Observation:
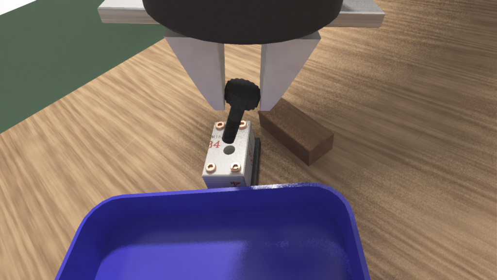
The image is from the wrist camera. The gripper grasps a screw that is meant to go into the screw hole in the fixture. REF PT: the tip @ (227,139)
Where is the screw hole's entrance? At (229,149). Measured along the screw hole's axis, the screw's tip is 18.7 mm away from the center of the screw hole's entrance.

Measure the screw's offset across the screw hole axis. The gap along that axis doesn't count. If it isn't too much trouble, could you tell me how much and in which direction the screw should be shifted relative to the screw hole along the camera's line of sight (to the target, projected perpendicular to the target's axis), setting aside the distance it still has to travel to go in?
8 mm away from the camera

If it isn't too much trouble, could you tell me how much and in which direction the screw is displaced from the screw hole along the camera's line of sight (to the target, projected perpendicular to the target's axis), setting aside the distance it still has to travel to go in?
8 mm toward the camera

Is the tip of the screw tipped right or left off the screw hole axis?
left

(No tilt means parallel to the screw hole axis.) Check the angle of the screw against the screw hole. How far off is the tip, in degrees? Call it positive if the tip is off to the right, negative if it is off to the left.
-25°

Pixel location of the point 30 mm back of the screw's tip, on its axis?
(240,99)

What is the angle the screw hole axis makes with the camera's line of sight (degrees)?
41°

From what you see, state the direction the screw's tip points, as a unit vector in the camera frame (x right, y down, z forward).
[-0.28, 0.70, 0.66]

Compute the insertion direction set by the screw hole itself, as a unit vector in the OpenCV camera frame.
[0.15, 0.66, 0.74]

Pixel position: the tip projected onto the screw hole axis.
(223,131)

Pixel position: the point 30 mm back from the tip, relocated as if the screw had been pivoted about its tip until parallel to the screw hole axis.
(215,101)

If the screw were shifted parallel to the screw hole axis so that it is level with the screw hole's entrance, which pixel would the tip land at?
(233,158)
